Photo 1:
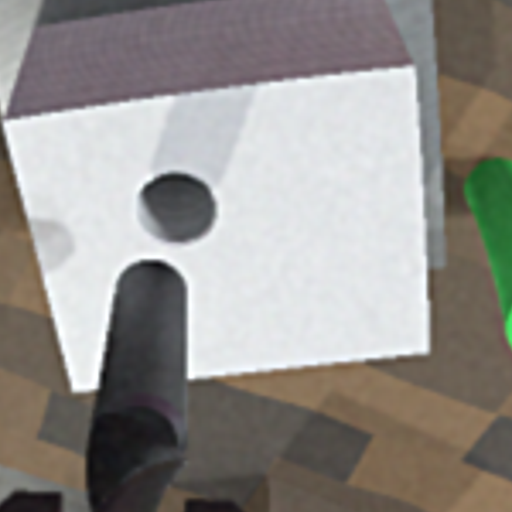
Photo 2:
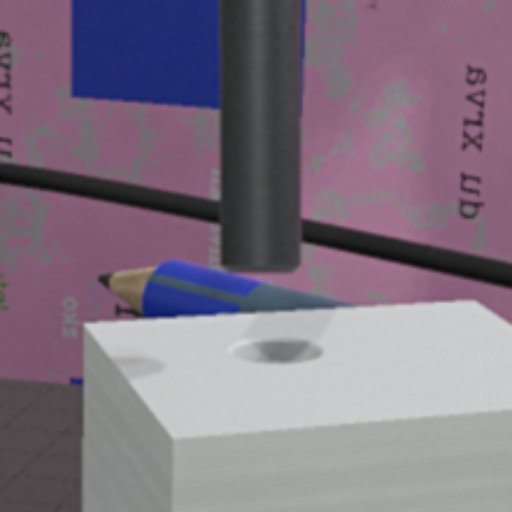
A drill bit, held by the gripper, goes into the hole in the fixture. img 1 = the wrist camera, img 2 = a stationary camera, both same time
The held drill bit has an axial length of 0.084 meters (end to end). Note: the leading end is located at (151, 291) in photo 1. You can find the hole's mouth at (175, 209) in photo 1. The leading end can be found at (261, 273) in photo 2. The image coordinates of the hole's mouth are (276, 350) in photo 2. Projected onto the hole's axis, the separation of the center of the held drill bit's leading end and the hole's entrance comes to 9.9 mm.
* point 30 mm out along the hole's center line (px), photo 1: (171, 361)
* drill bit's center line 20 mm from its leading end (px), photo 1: (145, 359)
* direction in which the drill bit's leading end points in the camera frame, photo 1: [0.07, -0.44, 0.89]
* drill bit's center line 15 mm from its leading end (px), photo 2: (260, 129)
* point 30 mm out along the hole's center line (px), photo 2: (284, 75)
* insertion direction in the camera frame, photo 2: [-0.07, 0.97, 0.23]
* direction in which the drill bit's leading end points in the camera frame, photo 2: [0.00, 1.00, 0.00]
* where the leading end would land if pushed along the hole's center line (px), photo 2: (258, 364)
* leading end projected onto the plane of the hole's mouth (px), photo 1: (153, 246)
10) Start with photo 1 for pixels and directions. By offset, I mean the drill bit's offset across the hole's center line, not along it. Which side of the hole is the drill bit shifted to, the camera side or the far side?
The far side, 5.2 mm.
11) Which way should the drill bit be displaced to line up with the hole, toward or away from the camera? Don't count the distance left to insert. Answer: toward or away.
toward
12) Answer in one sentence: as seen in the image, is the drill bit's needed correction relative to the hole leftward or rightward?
Its needed correction is rightward.
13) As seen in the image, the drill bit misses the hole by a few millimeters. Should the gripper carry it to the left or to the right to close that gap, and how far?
To the right, 2.4 mm
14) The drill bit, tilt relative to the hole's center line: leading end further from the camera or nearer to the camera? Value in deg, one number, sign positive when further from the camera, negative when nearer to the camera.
14
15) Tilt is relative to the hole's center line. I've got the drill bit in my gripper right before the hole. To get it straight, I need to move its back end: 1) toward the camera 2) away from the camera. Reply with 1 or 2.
2
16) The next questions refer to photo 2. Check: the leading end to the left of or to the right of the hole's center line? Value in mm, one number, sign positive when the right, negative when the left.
-1.8
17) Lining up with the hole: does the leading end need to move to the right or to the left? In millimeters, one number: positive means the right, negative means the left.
1.8
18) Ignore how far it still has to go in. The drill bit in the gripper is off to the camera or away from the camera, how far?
To the camera, 5.4 mm.
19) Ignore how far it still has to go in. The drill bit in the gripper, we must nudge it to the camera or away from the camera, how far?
Away from the camera, 5.4 mm.
